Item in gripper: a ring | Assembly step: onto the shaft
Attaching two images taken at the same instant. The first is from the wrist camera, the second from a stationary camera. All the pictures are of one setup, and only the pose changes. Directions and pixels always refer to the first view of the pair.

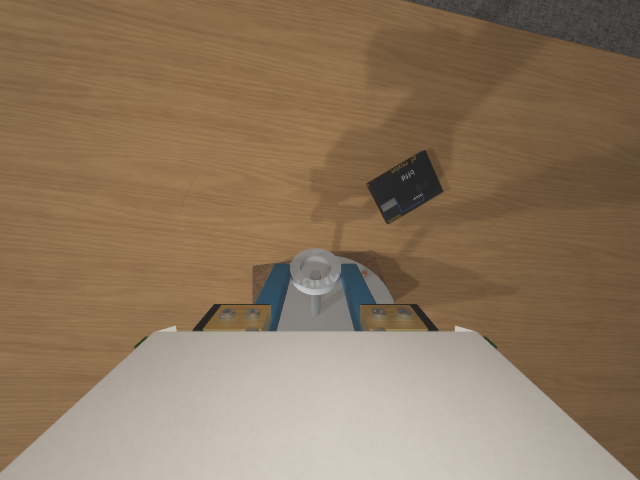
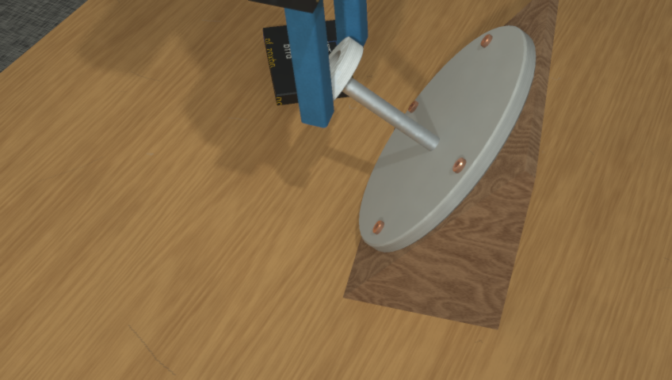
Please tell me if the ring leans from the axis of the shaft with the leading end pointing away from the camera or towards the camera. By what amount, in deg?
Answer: 0°
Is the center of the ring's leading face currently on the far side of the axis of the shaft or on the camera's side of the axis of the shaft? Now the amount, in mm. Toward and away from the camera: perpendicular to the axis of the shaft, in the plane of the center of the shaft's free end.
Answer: 0.0 mm
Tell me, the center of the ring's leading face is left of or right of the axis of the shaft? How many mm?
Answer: 0.0 mm
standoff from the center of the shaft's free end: 0.1 mm

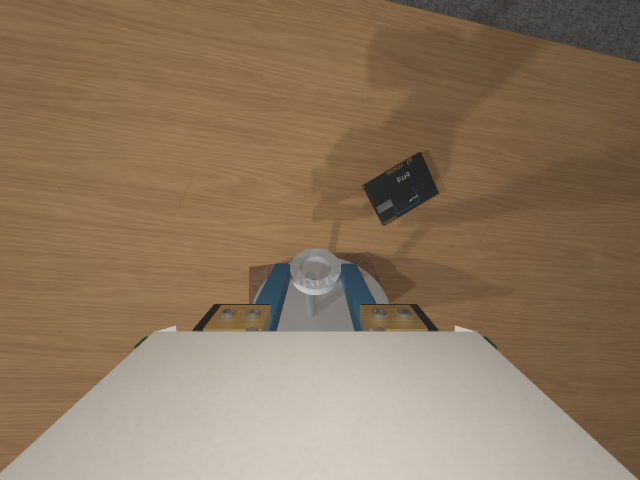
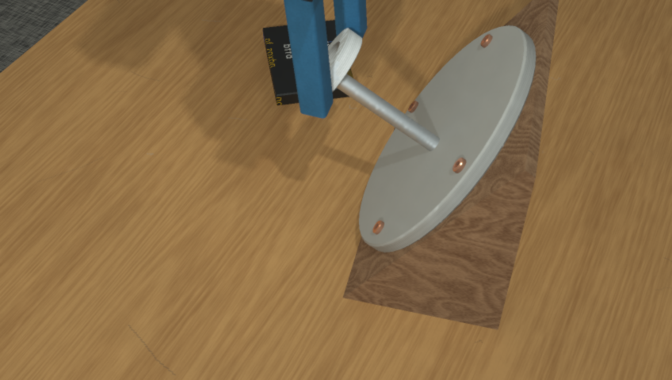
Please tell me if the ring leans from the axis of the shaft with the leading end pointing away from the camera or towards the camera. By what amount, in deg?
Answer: 0°
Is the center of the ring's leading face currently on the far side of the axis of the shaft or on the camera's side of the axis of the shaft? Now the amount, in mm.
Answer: 0.2 mm to the camera's side
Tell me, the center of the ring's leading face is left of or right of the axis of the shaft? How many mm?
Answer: 3.2 mm right
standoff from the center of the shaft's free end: 2.0 mm

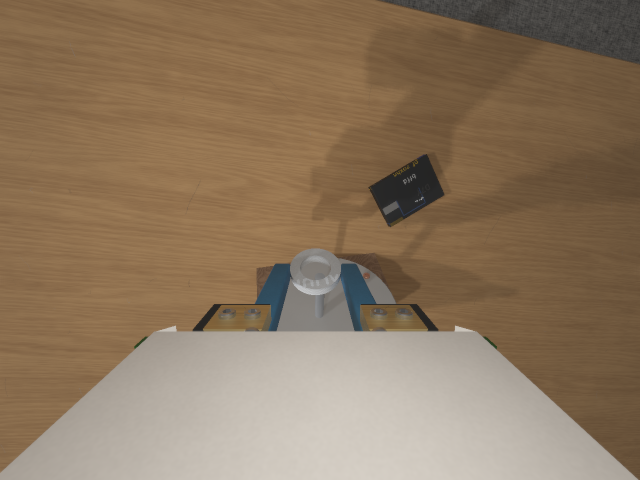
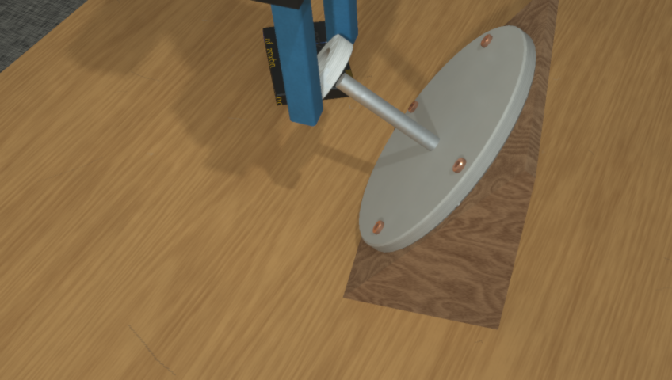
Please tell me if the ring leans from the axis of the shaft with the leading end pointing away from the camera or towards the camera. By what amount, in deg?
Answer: 0°
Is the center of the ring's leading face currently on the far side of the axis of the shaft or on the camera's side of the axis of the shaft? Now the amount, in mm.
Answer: 0.8 mm to the camera's side
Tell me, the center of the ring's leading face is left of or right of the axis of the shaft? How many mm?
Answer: 2.7 mm left
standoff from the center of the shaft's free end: 4.3 mm

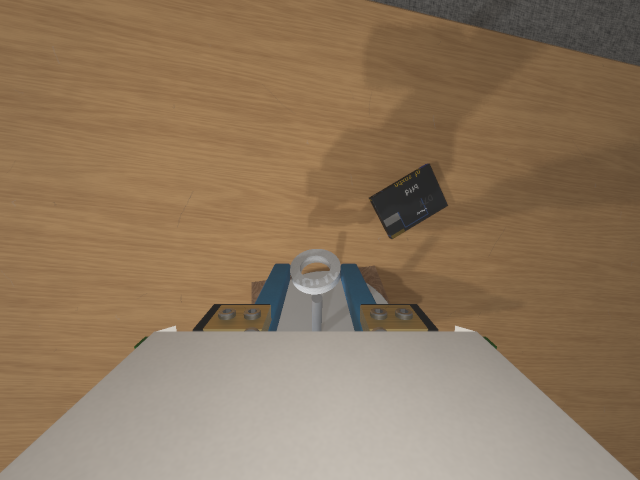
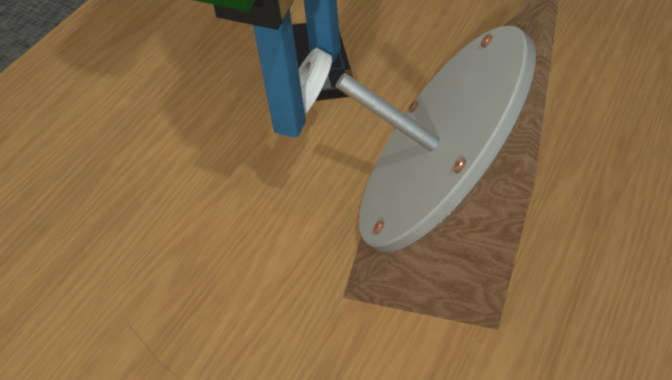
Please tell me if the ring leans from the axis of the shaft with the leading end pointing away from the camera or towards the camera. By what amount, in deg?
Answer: 2° towards
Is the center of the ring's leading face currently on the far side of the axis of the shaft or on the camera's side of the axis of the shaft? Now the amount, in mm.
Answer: 13.8 mm to the far side
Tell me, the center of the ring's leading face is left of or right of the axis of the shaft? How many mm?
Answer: 0.7 mm left
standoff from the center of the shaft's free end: 4.8 mm

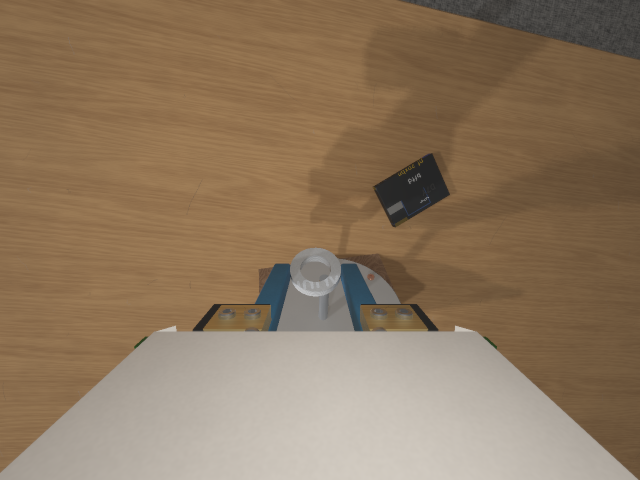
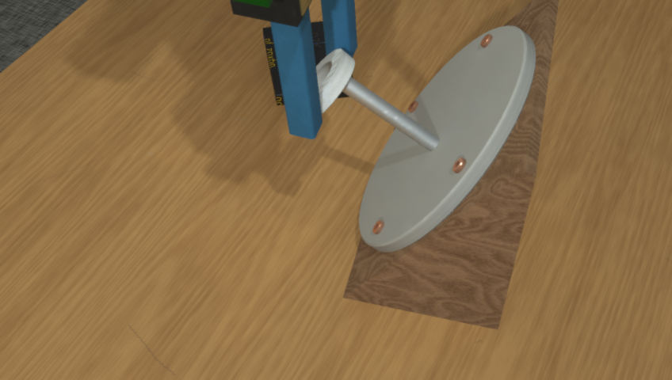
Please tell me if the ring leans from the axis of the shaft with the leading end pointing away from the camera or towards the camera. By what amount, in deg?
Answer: 6° away
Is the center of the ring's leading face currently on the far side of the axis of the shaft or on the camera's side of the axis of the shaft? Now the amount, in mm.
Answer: 2.3 mm to the far side
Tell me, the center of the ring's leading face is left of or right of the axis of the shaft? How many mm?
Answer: 5.6 mm left
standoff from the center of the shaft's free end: 1.6 mm

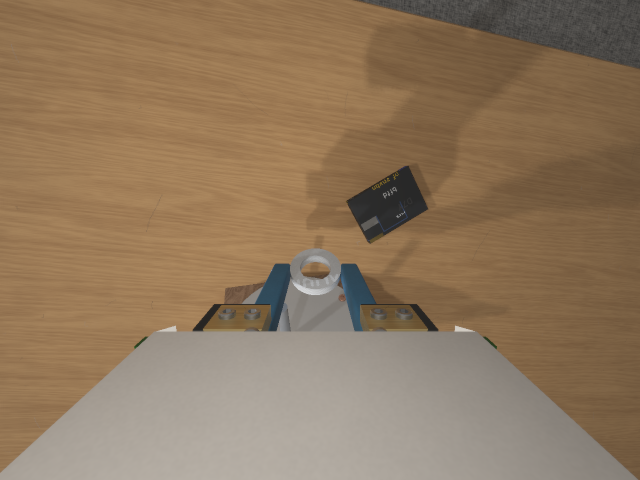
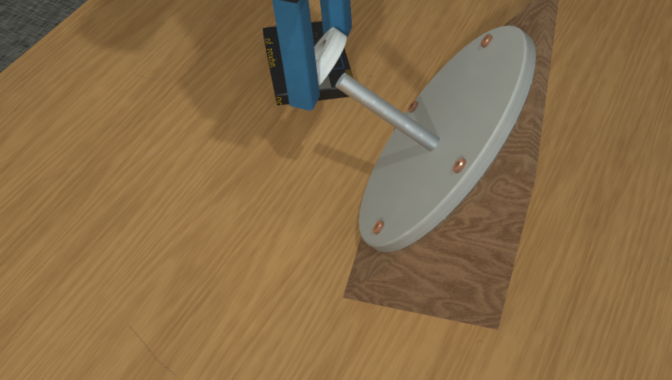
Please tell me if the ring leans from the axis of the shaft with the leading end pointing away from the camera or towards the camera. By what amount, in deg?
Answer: 0°
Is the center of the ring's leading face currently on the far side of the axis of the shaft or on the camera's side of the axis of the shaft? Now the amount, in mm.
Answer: 19.0 mm to the far side
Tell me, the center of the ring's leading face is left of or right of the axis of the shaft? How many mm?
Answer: 20.9 mm right
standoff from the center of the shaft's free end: 2.4 mm
